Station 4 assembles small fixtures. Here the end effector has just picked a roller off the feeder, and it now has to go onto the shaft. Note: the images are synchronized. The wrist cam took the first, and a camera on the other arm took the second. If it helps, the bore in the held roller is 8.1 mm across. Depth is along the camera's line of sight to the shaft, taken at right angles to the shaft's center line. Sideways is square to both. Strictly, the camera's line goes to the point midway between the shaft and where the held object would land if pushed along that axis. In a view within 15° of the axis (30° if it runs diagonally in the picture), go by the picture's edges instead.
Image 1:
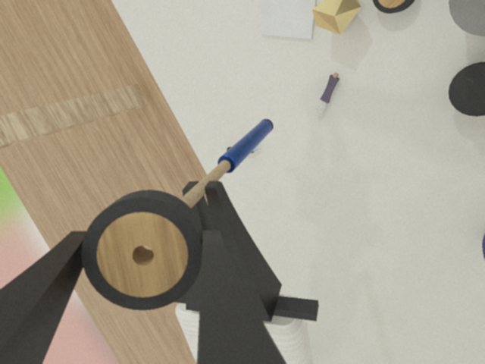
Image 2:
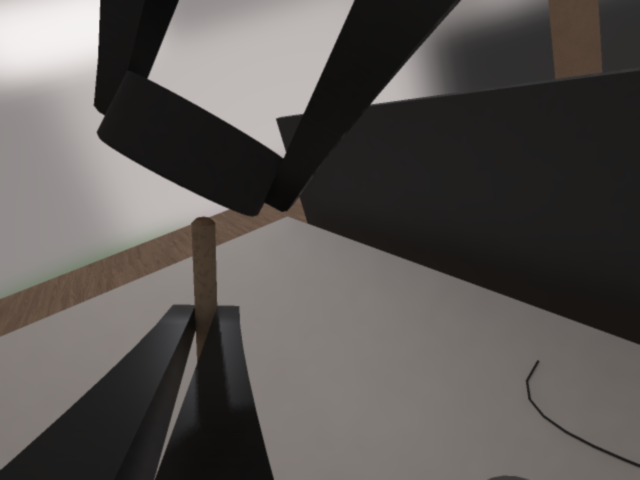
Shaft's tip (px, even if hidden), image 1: [171, 217]
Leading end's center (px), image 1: [150, 240]
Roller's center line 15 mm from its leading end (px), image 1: [144, 253]
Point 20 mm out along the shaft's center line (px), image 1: [146, 241]
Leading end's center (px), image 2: [181, 177]
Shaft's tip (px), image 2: [203, 218]
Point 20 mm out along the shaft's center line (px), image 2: [200, 148]
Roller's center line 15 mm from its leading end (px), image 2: [207, 128]
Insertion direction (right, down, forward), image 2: [-0.05, 0.94, 0.32]
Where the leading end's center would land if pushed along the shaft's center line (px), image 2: [183, 222]
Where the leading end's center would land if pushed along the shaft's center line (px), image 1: [166, 225]
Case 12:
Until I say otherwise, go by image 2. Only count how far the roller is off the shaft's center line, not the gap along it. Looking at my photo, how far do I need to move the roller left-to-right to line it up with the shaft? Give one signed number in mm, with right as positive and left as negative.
+5.4 mm
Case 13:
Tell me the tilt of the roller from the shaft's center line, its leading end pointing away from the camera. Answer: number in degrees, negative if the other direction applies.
-7
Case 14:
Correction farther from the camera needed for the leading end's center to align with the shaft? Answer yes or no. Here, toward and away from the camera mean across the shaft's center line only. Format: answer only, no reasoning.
Yes
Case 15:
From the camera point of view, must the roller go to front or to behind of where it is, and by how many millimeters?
To behind, 3.7 mm
